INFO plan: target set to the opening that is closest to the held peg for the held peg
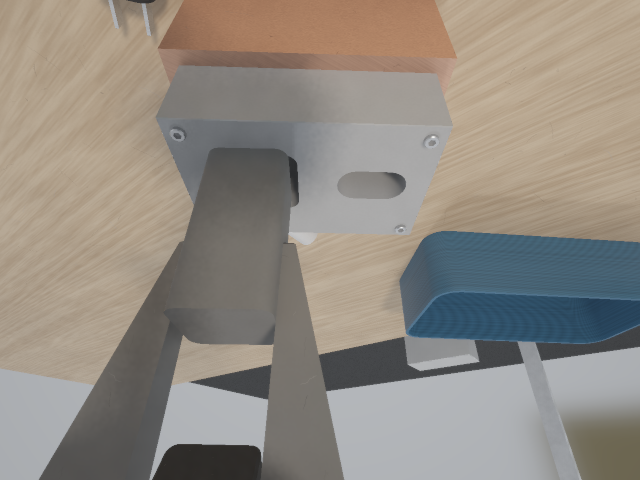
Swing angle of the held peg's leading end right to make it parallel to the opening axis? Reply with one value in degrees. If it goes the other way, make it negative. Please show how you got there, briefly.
Leading end at (252, 177)
50 mm back along its center line: (231, 301)
If it were straight, that would be at (231, 301)
The difference has a component of 0.5 px right
At about 3.54 px/mm, that's 0.5 / 3.54 = 0.1 mm
Its rear end leans asin(0.1 / 50) = 0° that way
Answer: 0

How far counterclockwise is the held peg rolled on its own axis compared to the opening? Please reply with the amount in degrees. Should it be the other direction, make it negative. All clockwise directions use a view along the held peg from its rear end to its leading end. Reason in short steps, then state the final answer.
Across its leading end, its midline runs from (215, 176) to (290, 178)
Matched to the opening, that would run from (215, 176) to (290, 178)
So it's rolled about 0°
Answer: 0

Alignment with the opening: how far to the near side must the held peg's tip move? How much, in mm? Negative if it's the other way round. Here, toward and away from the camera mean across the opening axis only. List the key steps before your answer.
Leading end at (252, 177), opening at (261, 183)
Gap along the axis ≈ 0.2 mm
Pushed straight in, it lands at (252, 177)
Its miss has a component of 4.3 px to the near side
Scale that way ≈ 1.84 px/mm
Offset = 4.3 / 1.84 = 2.3 mm
Answer: -2.3
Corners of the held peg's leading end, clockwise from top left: (205, 147), (287, 149), (292, 202), (223, 201)
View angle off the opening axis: 47°
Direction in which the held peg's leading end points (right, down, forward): [0.01, -0.83, 0.56]
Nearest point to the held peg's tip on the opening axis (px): (261, 183)
